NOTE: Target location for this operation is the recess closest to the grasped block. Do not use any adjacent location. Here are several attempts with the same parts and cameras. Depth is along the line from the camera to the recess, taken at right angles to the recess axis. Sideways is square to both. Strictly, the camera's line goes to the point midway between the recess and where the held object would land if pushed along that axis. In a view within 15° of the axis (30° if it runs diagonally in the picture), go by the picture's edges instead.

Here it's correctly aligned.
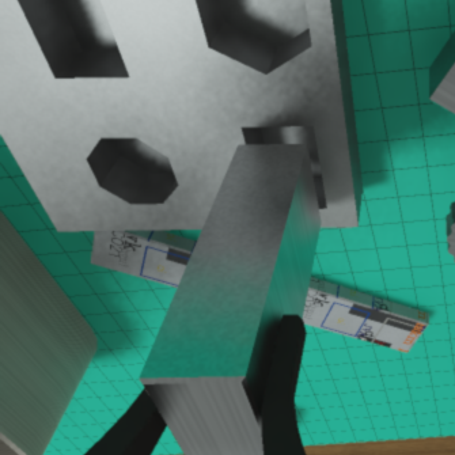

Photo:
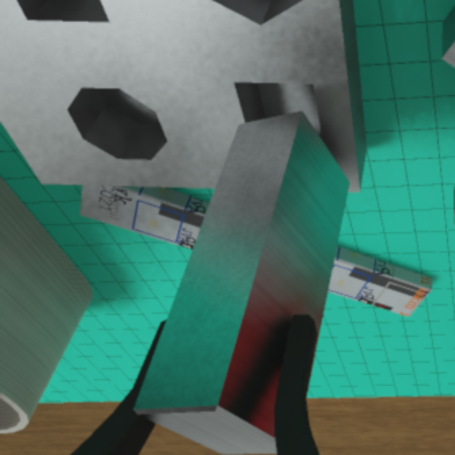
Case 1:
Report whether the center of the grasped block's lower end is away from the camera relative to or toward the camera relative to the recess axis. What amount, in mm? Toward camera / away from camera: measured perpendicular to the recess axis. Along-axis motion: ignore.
Away, 1.8 mm
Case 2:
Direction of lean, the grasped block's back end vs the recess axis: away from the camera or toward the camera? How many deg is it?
Away, 8°
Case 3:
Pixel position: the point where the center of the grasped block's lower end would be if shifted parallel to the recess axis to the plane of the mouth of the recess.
[300, 141]

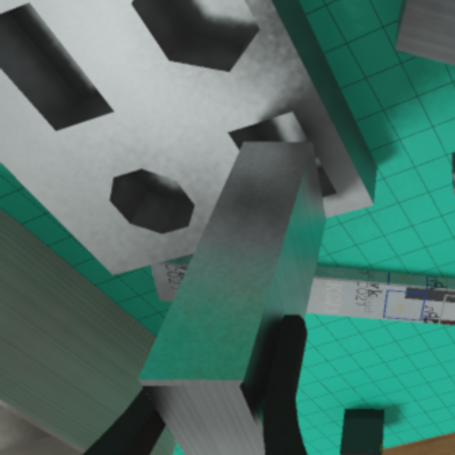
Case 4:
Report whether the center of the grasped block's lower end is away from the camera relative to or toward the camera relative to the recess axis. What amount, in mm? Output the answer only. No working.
Away, 0.6 mm
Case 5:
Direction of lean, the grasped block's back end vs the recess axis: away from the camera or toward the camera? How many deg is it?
Away, 1°
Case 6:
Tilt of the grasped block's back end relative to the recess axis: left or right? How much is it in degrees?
Left, 1°
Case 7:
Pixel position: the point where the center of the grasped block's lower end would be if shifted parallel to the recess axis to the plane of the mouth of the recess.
[291, 168]

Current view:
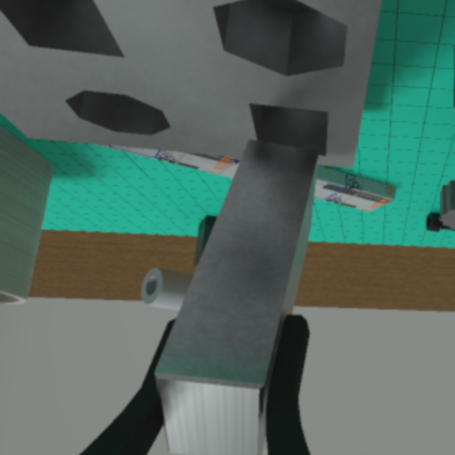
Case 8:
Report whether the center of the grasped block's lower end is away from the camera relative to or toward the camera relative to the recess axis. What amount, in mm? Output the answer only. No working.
Away, 5.0 mm
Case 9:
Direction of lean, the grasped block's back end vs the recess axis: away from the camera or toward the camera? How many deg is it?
Toward, 32°
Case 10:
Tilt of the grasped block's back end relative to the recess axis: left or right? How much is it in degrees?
Left, 7°
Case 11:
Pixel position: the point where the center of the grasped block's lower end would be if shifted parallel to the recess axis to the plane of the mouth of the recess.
[286, 139]

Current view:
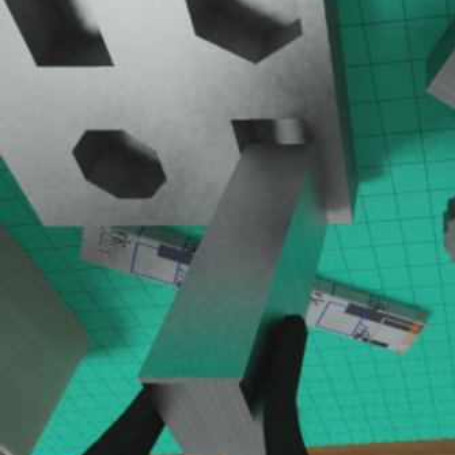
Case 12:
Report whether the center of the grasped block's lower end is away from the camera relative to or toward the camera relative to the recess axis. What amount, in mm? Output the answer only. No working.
Away, 2.6 mm
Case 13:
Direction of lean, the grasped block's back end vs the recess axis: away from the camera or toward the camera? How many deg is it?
Away, 1°
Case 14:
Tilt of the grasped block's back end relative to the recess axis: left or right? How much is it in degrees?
Left, 1°
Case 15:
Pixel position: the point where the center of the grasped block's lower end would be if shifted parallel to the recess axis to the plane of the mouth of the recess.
[292, 177]

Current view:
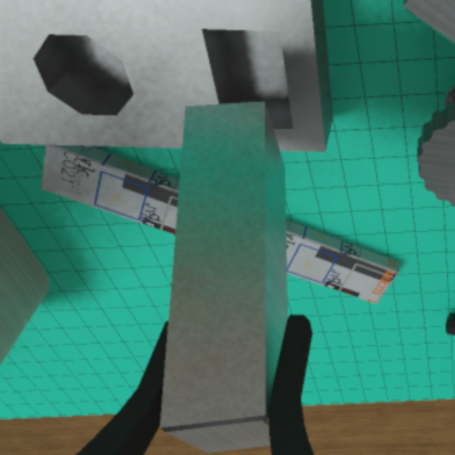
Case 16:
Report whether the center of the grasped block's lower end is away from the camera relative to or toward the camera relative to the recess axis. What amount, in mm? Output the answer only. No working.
Away, 4.9 mm
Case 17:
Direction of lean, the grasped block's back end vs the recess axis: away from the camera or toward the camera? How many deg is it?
Away, 14°
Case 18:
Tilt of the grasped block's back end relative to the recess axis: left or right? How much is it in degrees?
Right, 16°
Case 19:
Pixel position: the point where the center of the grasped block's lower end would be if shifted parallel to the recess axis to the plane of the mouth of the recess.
[255, 101]
